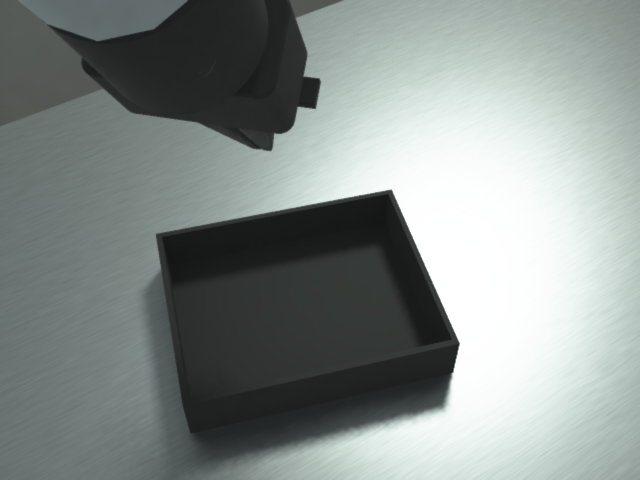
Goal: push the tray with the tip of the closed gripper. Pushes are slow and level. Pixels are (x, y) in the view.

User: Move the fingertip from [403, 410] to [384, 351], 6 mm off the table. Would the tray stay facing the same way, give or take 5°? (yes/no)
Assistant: no
